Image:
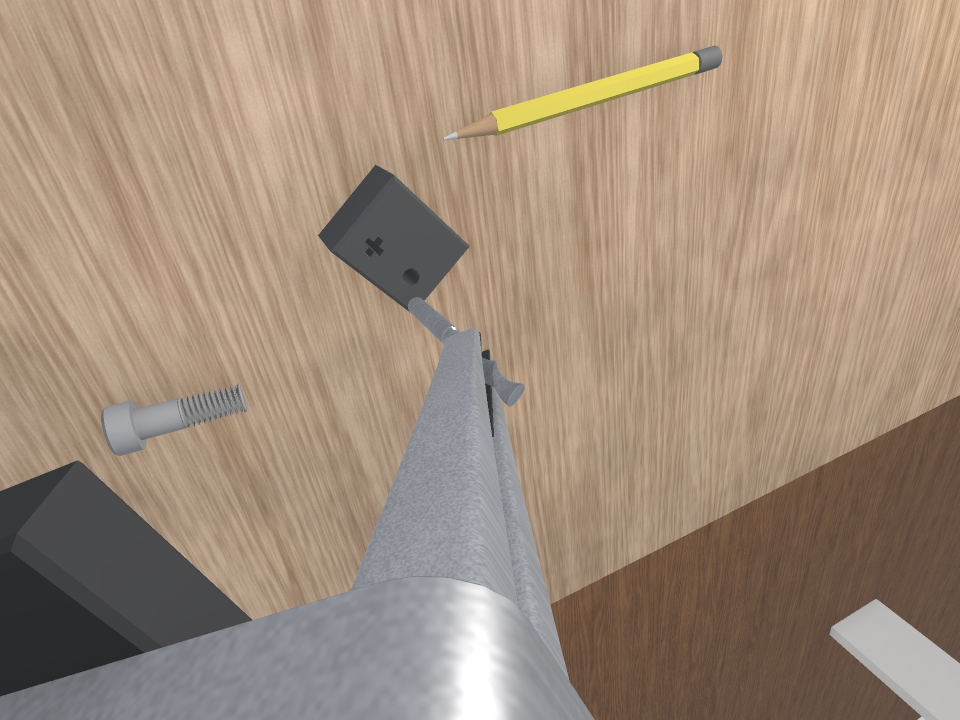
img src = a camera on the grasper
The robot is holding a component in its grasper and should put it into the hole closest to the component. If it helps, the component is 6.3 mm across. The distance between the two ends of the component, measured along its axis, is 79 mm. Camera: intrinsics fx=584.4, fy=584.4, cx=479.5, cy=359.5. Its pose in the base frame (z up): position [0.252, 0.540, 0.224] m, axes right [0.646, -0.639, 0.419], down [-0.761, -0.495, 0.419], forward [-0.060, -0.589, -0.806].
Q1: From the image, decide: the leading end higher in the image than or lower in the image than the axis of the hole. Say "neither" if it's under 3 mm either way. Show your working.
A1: Leading end at [415, 305], hole at [410, 277]
Gap along the axis ≈ 18.1 mm
Pushed straight in, it lands at [400, 288]
Its miss has a component of 9.9 px down in the image
Scale that way ≈ 2.54 px/mm
Offset = 9.9 / 2.54 = 3.9 mm
=> Lower
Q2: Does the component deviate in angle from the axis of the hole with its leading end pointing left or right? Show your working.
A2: Leading end at [415, 305]
50 mm back along its center line: [469, 353]
If it were straight, that would be at [474, 366]
The difference has a component of 4.7 px left
At about 3.36 px/mm, that's 4.7 / 3.36 = 1.4 mm
Its rear end leans asin(1.4 / 50) = 2° that way, so its leading end points right
=> Right
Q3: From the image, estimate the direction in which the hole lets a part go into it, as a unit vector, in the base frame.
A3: [0.00, 0.00, -1.00]
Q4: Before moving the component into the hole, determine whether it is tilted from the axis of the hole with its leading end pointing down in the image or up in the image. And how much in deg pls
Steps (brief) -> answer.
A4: Leading end at [415, 305]
50 mm back along its center line: [469, 353]
If it were straight, that would be at [474, 366]
The difference has a component of 13.5 px up in the image
At about 3.19 px/mm, that's 13.5 / 3.19 = 4.2 mm
Its rear end leans asin(4.2 / 50) = 5° that way, so its leading end points down in the image
=> 5° down
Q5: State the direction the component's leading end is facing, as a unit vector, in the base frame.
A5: [-0.04, -0.08, -1.00]
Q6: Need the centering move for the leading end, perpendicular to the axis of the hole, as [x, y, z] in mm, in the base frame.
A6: [5.9, -0.4, 0.0]
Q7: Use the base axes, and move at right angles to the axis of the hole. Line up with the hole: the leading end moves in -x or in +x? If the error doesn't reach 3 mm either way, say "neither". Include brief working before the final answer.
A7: Move right ≈ 4.5 mm, along [0.71, -0.70, 0.00]
Move down in the image ≈ -3.9 mm, along [-0.70, -0.71, 0.00]
x: 4.5 × 0.71 + -3.9 × -0.7 = 5.9 mm
=> +x
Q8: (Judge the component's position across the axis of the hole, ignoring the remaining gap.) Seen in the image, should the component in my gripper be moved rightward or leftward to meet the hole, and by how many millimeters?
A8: Rightward, 4.5 mm
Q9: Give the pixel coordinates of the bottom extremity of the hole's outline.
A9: [411, 285]
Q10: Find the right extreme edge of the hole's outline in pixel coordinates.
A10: [419, 275]
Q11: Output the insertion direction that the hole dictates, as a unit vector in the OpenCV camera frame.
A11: [-0.42, -0.42, 0.81]
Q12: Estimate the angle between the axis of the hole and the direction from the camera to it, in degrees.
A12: 26
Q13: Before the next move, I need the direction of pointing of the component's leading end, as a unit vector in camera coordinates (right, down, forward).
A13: [-0.39, -0.35, 0.85]
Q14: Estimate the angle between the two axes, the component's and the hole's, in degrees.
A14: 5
